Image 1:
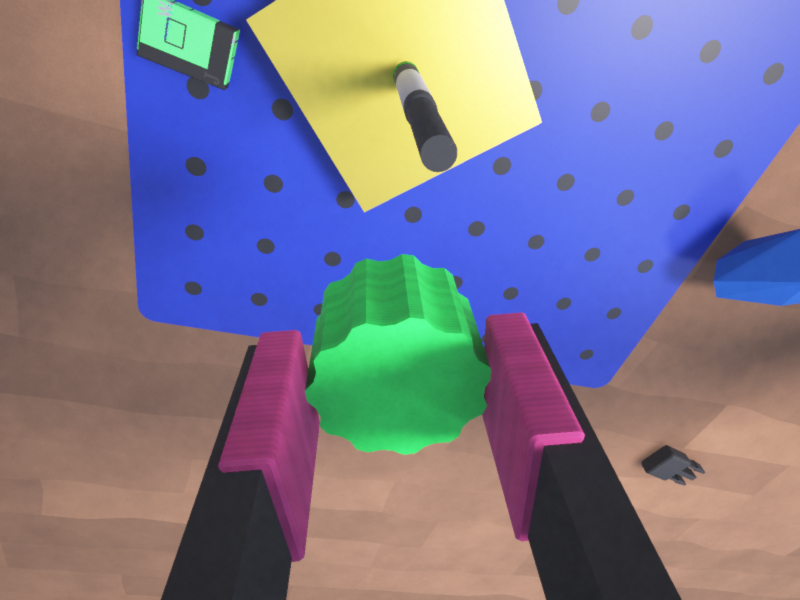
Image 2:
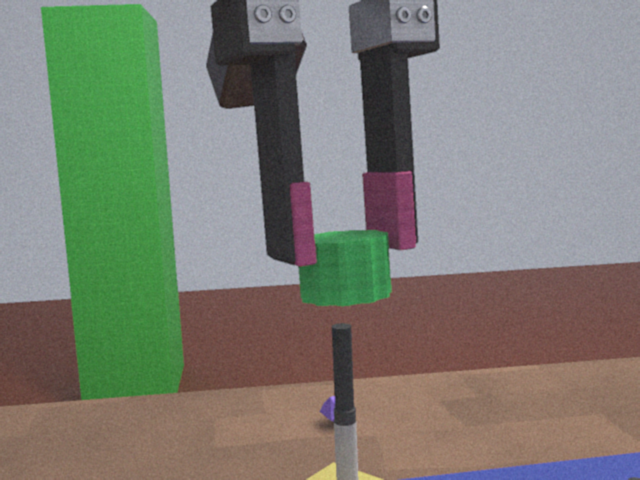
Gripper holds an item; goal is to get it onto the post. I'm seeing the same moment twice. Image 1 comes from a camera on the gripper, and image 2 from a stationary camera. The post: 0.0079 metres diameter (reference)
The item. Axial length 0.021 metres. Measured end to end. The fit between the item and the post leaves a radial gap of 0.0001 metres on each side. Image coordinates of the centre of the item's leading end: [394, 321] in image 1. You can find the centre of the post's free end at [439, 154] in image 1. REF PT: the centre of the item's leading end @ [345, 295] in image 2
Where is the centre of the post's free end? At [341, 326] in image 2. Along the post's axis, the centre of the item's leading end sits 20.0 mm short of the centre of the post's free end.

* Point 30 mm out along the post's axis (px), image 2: [338, 251]
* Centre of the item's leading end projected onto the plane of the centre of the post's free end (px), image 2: [348, 350]
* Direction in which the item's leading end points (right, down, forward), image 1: [-0.06, -0.54, 0.84]
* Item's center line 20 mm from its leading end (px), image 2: [341, 239]
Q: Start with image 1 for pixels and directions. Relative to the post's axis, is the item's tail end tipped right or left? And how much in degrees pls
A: 0°
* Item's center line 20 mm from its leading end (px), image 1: [399, 389]
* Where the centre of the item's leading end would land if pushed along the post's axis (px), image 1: [389, 270]
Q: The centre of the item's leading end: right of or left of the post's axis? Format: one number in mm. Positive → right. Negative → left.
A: -16.4
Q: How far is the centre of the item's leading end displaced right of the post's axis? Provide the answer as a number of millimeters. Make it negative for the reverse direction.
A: -16.4
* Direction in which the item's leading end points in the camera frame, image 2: [0.07, 0.99, 0.13]
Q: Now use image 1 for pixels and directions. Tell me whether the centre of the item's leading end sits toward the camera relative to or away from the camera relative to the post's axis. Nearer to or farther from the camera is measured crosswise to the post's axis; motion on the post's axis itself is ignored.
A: Away
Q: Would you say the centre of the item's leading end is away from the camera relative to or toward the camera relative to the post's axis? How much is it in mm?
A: Away, 25.7 mm
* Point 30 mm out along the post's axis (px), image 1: [465, 217]
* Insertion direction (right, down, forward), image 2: [0.04, 0.98, 0.17]
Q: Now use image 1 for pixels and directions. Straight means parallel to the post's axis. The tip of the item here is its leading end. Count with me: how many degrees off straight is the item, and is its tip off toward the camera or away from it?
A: 3 degrees, away from the camera.
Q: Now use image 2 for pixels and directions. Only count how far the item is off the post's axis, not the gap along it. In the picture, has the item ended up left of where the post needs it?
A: No
